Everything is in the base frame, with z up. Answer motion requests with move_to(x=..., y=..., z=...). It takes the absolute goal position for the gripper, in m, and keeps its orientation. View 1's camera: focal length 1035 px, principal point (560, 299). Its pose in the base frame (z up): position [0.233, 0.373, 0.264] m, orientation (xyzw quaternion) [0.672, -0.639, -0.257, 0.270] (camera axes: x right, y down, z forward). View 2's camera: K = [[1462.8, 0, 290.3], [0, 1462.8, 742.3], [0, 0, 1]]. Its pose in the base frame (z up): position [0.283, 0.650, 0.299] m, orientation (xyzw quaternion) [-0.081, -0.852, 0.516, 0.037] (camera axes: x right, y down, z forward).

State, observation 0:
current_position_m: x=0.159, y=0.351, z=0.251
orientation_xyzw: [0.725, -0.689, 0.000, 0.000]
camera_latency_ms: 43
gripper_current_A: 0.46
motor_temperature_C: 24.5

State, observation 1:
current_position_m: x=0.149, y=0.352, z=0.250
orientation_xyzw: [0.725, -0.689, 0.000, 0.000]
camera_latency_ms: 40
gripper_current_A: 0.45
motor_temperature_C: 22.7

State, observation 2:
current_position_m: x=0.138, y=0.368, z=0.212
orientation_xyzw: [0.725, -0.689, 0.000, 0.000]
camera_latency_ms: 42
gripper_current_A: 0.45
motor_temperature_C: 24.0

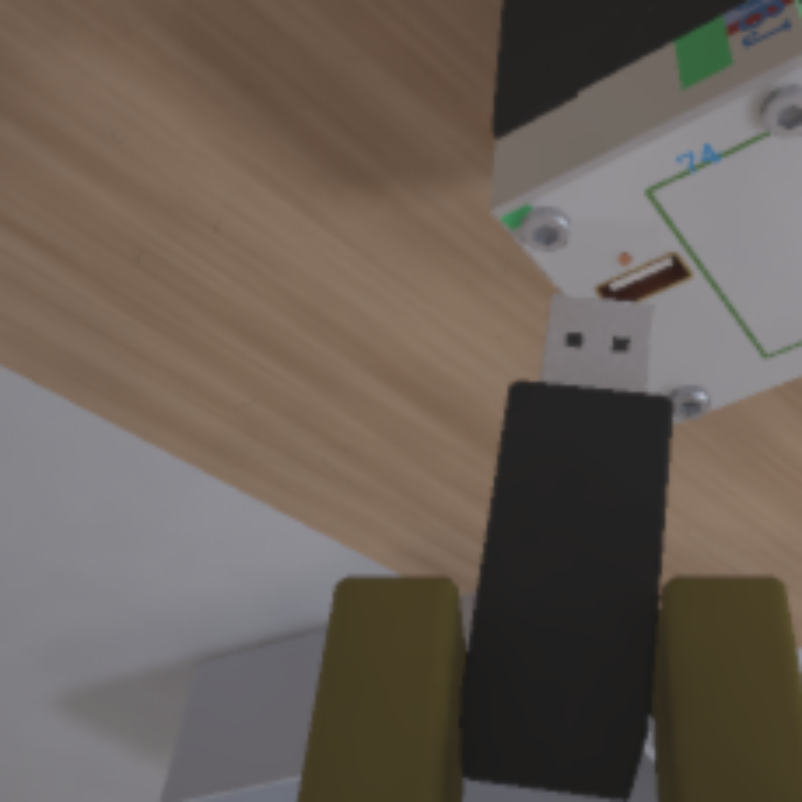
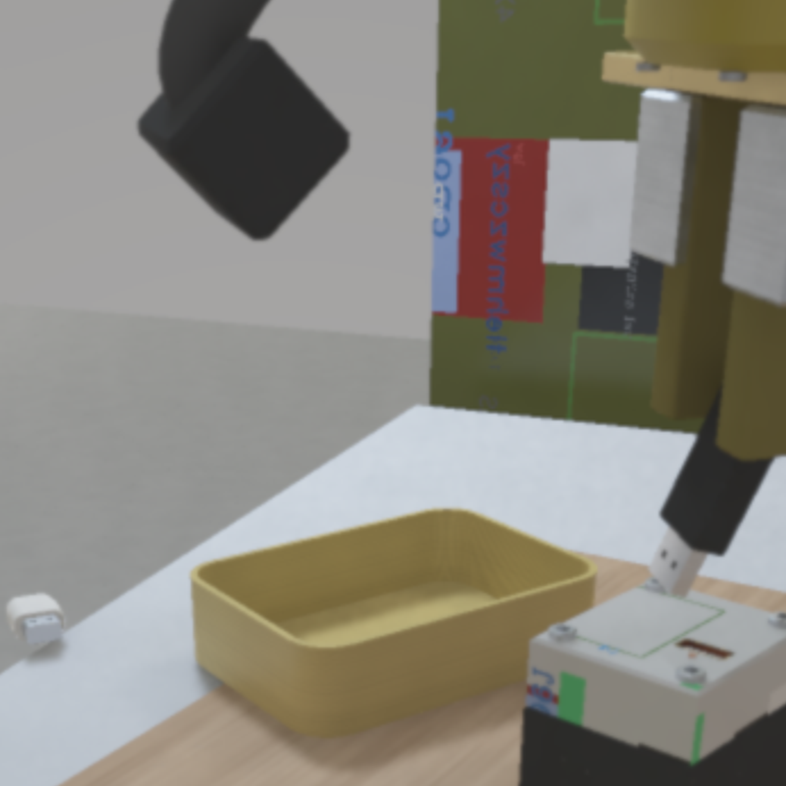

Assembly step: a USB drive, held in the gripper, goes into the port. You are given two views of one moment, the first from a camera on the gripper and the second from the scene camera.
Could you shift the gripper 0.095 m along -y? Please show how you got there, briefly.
Now at x=0.138, y=0.368, z=0.212
Move by x=0.000, y=-0.095, z=0.000
x: 0.138 + 0.000 = 0.138
y: 0.368 - 0.095 = 0.273
z: 0.212 + 0.000 = 0.212
Final answer: move_to(x=0.138, y=0.273, z=0.212)
